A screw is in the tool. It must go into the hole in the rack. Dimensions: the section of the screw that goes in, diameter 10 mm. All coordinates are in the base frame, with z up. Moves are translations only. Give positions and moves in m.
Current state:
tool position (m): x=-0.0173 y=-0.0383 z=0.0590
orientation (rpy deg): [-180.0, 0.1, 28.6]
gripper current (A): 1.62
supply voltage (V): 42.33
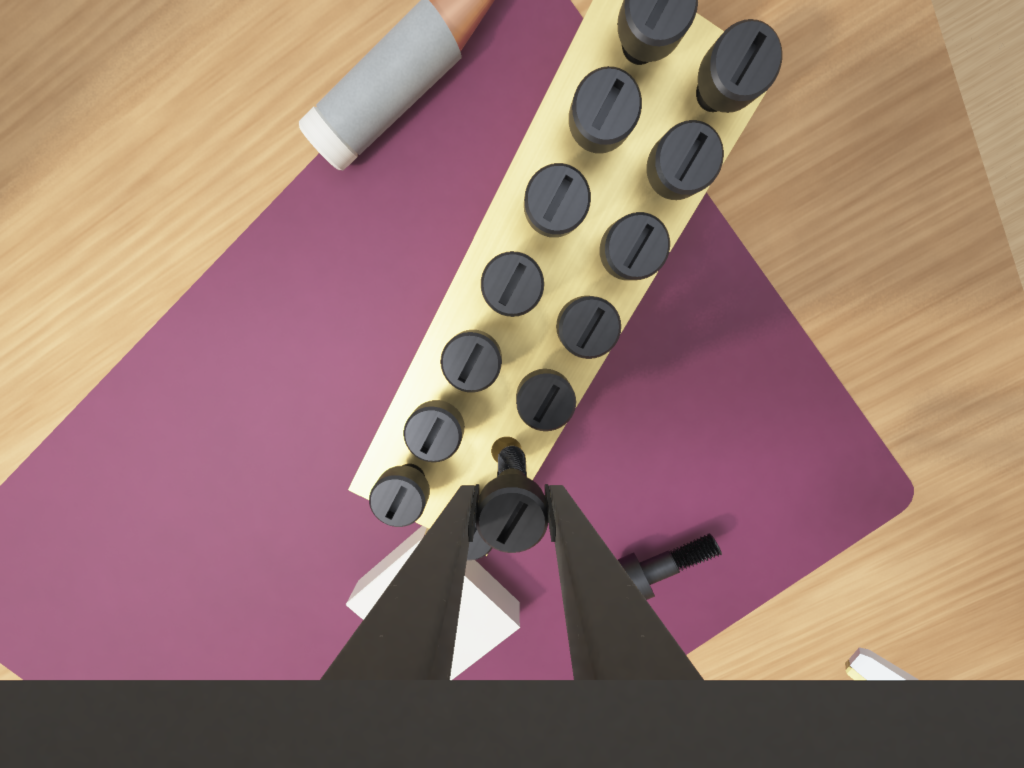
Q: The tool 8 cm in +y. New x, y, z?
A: x=-0.0173 y=0.0417 z=0.0590
